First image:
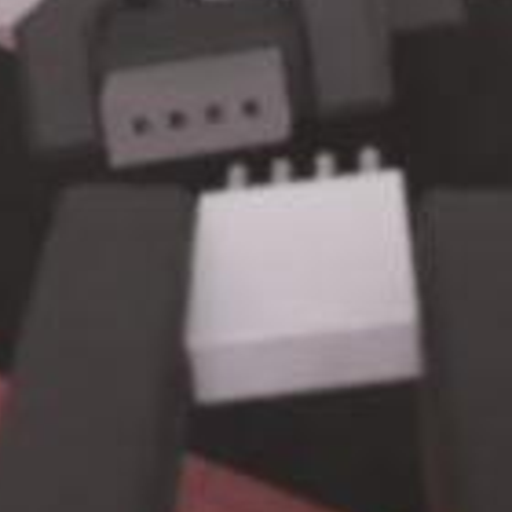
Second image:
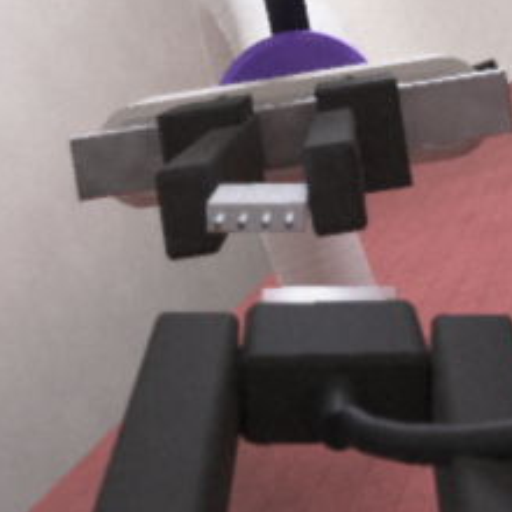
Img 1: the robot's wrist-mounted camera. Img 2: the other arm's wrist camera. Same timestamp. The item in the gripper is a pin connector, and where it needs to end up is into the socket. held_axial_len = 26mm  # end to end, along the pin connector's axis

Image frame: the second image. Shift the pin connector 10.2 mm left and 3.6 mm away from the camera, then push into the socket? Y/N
No. That move goes the wrong way. Swing the pin connector's back end 2 degrees left and 6 degrees towards the camera, pivoting on its tip. Move the pin connector 10.2 mm right and 3.6 mm away from the camera. Then push it straight in.
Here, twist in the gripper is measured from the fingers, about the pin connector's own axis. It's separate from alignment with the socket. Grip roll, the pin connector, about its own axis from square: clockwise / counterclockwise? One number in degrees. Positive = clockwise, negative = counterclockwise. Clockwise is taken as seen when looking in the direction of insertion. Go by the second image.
-8
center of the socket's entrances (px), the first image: [195, 118]
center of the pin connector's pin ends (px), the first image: [303, 165]
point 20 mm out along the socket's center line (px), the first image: [186, 204]
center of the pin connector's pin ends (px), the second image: [253, 225]
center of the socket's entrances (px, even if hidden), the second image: [328, 313]
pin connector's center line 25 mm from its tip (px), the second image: [264, 197]
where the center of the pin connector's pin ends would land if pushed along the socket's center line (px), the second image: [246, 285]
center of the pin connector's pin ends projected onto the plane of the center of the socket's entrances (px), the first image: [296, 65]
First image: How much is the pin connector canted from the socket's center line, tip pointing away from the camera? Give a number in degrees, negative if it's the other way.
-7
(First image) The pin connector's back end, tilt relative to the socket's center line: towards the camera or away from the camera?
away
